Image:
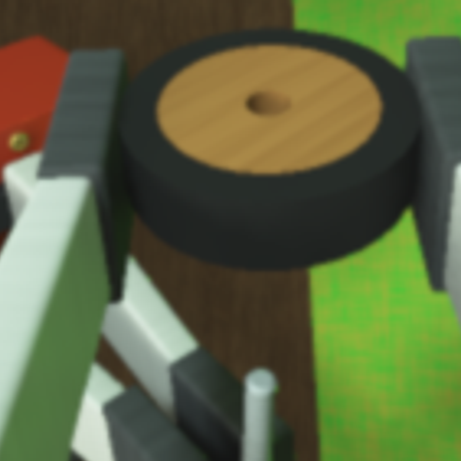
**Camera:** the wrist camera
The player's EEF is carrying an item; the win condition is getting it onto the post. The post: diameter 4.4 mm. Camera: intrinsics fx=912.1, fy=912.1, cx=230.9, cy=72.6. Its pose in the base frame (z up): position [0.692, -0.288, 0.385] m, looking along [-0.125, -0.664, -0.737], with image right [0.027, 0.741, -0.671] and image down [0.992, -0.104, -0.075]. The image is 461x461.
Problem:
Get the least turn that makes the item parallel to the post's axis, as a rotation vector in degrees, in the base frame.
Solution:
[-2, -2, -2]

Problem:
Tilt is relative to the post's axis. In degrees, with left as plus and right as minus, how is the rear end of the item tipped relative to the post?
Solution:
+3.6°

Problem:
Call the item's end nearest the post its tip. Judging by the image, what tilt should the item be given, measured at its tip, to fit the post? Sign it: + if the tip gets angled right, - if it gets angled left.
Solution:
-3.6°

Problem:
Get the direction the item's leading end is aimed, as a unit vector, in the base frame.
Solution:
[0.77, -0.41, -0.49]

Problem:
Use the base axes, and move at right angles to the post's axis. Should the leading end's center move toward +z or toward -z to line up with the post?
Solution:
+z

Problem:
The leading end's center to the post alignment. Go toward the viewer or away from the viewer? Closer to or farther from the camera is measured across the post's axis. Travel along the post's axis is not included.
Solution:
Toward

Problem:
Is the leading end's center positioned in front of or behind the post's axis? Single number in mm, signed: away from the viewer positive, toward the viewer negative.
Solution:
11.3
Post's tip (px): (261,379)
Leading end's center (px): (270,172)
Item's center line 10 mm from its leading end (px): (268,114)
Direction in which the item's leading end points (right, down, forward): [0.05, 0.84, 0.54]
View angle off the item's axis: 51.2°
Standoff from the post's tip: 30.2 mm
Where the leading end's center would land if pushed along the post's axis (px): (263,321)
